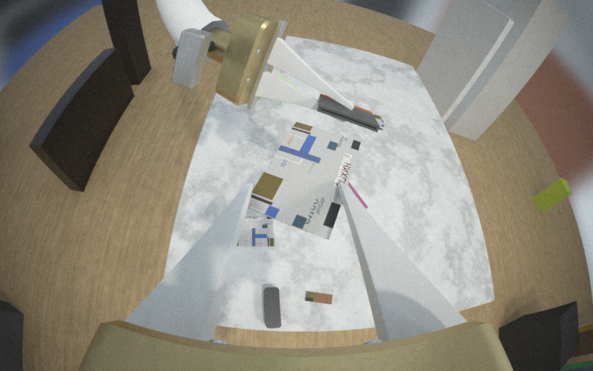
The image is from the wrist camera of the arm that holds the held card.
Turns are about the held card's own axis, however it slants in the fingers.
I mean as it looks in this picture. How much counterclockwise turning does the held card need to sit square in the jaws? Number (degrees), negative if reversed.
3
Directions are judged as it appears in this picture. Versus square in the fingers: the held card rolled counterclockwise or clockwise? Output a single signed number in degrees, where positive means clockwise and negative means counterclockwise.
3
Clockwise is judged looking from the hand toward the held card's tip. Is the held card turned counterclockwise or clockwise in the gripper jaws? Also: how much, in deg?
clockwise, 3 deg
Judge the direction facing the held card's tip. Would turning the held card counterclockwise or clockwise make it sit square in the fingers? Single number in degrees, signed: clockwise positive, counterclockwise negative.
3
